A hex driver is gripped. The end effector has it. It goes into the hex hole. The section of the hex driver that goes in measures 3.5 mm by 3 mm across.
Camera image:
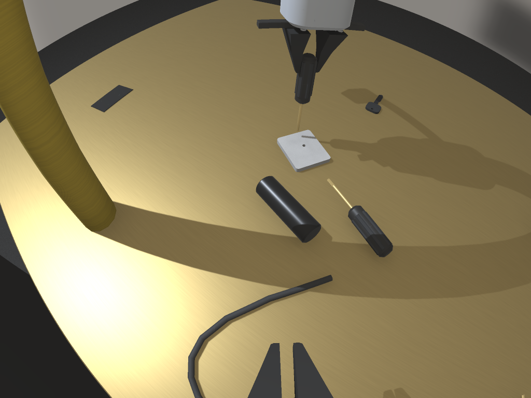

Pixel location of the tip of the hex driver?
(297, 130)
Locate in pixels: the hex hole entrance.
(304, 145)
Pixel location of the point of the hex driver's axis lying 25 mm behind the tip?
(300, 113)
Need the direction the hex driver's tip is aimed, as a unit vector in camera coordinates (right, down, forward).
[-0.04, 0.58, 0.82]
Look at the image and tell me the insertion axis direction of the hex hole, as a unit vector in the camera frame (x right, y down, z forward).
[0.00, 0.57, 0.82]
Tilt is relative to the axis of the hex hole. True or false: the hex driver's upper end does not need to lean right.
true
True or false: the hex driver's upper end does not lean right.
false
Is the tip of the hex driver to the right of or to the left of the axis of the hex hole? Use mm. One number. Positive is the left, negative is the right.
10
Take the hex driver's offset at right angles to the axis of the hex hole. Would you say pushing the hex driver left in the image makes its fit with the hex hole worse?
Yes
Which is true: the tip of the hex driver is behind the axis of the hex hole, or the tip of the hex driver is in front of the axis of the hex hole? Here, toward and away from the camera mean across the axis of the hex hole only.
Behind
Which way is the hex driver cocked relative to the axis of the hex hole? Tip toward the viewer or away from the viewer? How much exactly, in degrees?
1 deg toward
